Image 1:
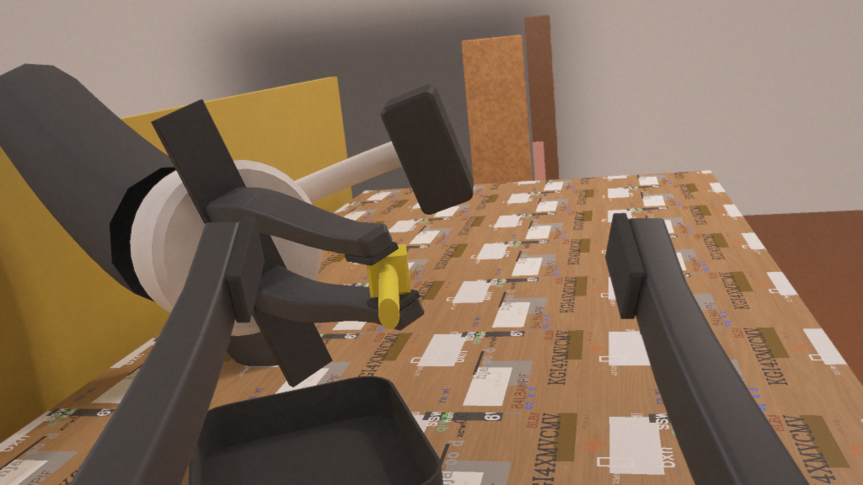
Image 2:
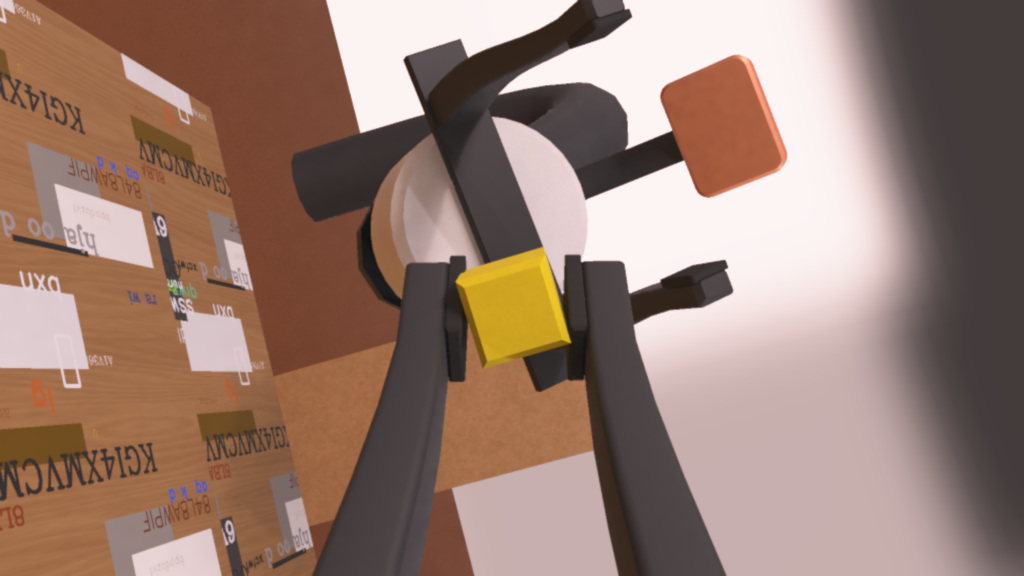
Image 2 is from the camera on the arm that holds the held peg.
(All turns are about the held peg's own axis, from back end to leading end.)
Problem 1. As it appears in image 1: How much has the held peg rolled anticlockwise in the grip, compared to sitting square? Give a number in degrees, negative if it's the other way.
-16.3
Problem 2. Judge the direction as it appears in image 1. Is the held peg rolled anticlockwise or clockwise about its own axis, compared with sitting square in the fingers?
clockwise
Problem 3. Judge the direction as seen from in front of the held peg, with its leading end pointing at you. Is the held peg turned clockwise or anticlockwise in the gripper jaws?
clockwise
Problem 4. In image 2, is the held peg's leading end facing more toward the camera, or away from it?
away
